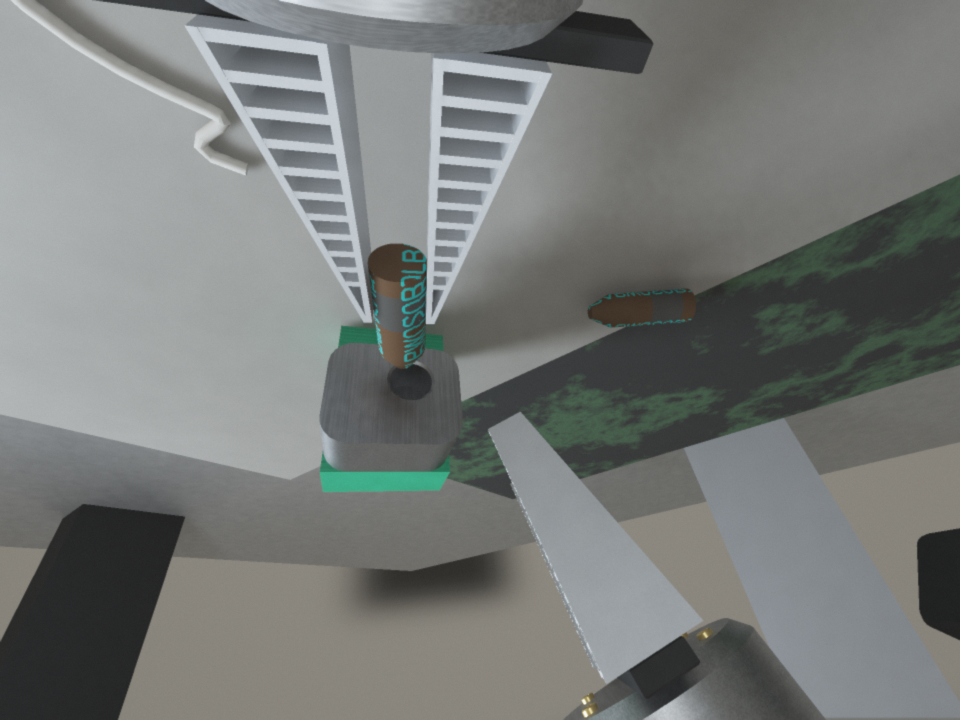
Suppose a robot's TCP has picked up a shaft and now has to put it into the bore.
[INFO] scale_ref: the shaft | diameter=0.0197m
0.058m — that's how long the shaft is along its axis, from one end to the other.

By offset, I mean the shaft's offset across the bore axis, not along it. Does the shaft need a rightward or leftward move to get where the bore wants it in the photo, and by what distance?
Rightward, 5.4 mm
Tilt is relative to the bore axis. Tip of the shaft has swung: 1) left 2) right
2
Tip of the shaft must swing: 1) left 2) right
1
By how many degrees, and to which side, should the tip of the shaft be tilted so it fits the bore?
7.7° to the left
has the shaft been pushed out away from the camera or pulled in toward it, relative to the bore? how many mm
pushed out away from the camera, 3.5 mm
